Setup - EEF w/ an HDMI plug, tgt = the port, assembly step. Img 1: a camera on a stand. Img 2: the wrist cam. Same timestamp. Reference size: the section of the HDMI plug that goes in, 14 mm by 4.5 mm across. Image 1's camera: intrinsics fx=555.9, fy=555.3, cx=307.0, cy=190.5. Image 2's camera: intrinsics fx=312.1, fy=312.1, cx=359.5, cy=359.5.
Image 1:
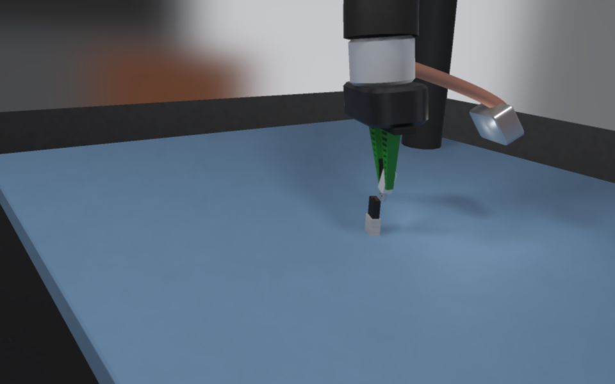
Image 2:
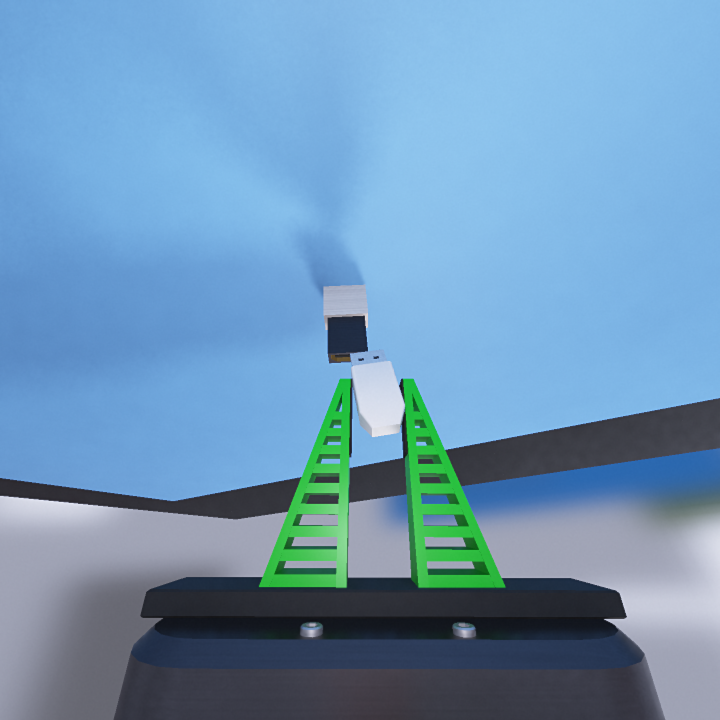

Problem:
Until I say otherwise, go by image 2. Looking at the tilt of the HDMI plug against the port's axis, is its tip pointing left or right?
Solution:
left

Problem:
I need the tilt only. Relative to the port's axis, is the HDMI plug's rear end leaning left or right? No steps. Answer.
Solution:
right

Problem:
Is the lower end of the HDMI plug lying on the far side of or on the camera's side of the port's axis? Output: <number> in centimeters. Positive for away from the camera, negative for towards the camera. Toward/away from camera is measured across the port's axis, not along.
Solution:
-0.5

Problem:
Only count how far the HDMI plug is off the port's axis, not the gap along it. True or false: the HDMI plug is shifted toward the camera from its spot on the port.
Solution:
True

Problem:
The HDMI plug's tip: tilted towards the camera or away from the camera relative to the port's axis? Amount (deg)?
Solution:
away, 9 degrees

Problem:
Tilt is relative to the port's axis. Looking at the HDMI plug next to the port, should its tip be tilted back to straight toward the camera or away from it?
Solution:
Its tip should be tilted back toward the camera.
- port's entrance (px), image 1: [375, 198]
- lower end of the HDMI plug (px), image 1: [381, 198]
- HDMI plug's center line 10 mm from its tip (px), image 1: [384, 190]
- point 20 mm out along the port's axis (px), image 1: [376, 180]
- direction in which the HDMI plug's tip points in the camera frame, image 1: [-0.22, 0.90, 0.38]
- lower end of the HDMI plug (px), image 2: [366, 354]
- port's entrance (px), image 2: [348, 357]
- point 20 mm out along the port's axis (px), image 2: [350, 399]
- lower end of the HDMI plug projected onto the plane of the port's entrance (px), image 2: [366, 350]
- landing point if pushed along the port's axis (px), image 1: [381, 200]
